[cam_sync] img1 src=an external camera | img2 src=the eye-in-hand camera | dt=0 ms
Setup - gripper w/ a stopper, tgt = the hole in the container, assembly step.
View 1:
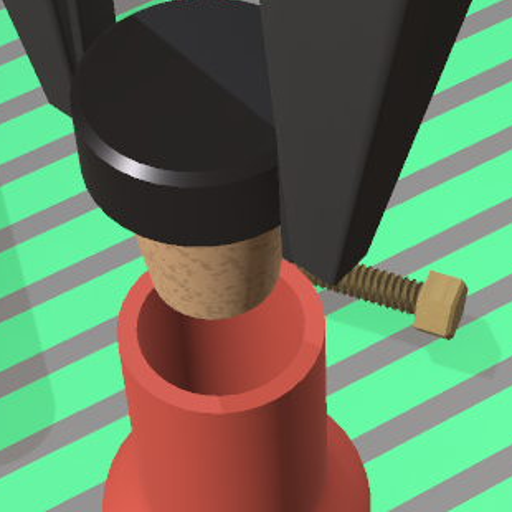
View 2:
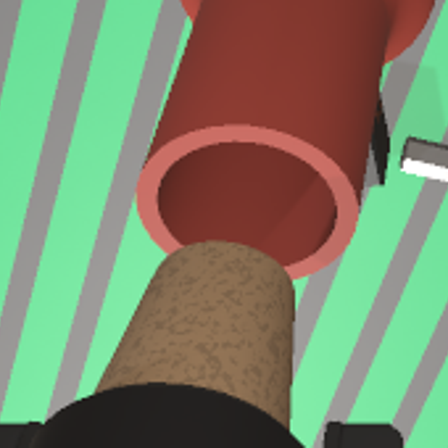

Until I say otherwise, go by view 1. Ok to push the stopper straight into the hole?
Yes. It's lined up and straight, so slide it straight in.
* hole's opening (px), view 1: (220,324)
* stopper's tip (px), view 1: (215,266)
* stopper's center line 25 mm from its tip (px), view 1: (201,111)
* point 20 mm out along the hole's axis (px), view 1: (210,213)
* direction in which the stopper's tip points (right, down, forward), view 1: [0.06, 0.67, 0.74]
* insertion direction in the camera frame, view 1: [0.06, 0.67, 0.74]
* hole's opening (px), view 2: (247,207)
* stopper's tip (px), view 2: (224,291)
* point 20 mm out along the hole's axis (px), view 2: (203,377)
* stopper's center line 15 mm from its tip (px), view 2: (187,432)
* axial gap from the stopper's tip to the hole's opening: 10.6 mm
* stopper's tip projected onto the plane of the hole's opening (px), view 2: (245,207)
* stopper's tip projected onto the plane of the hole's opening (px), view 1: (220,323)
